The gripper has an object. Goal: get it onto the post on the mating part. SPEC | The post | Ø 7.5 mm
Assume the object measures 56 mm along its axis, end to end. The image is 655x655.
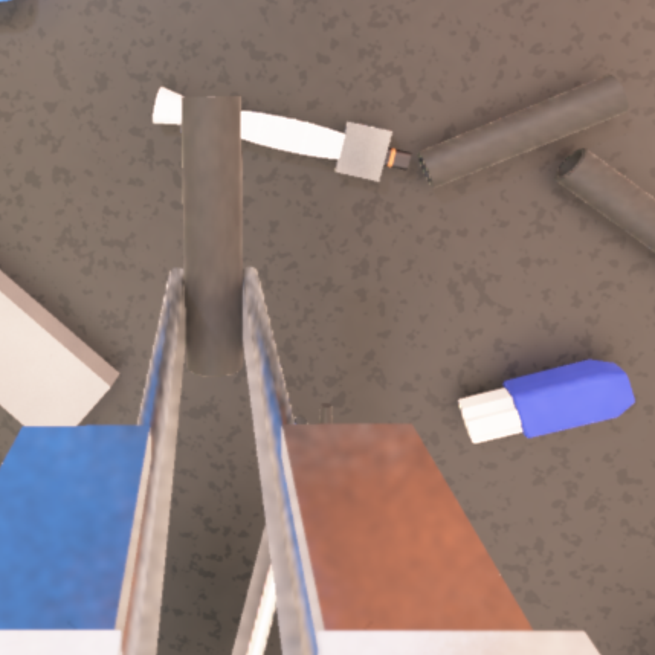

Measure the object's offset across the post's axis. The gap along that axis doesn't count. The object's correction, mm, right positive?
23.2 mm
